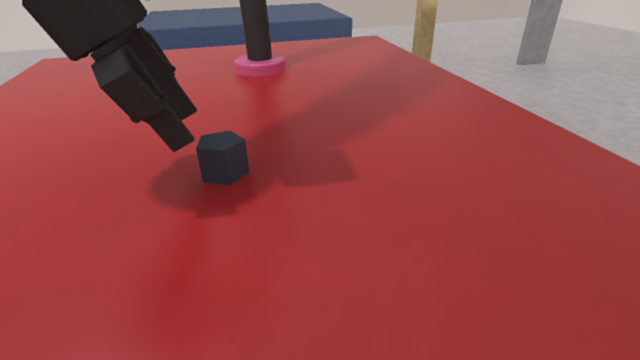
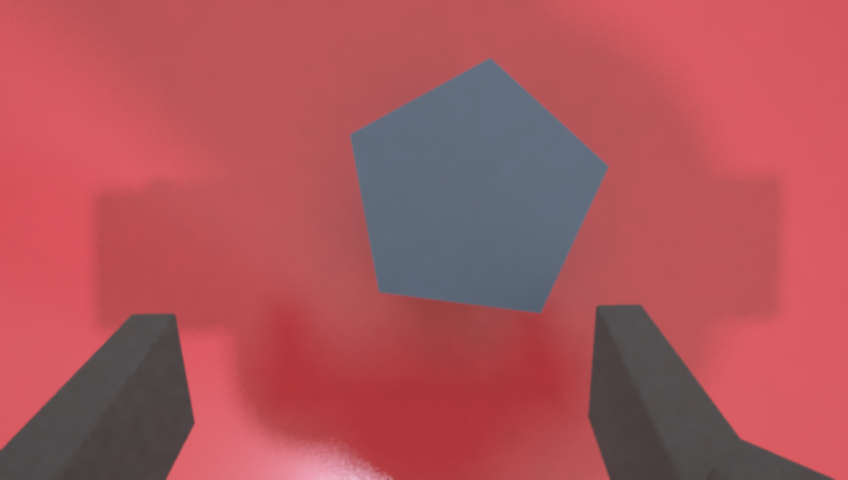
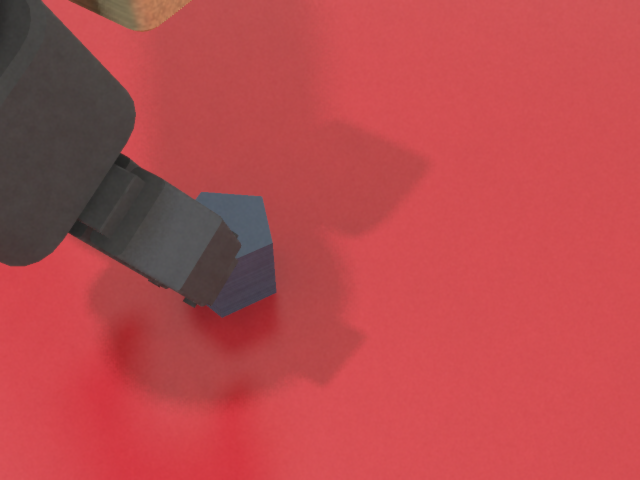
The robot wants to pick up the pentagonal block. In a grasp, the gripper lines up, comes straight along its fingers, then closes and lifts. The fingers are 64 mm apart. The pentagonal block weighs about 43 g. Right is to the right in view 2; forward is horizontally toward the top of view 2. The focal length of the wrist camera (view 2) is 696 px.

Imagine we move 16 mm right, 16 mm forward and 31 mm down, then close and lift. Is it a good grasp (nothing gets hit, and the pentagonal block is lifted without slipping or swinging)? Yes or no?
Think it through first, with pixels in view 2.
Open fingertips: (319, 270) and (636, 263)
Their height above the table: 14 mm
Way in: clear.
The fingers overlap it by 23 mm from their tips.
Width at the pads: 37 mm
Once gripped, the pads press on it about 20° from head-on.
Weight: about 43 g
Center of mass: (468, 203)
The pads can hold that.
Answer: Yes

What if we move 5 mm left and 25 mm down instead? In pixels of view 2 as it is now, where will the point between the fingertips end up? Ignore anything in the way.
(370, 350)
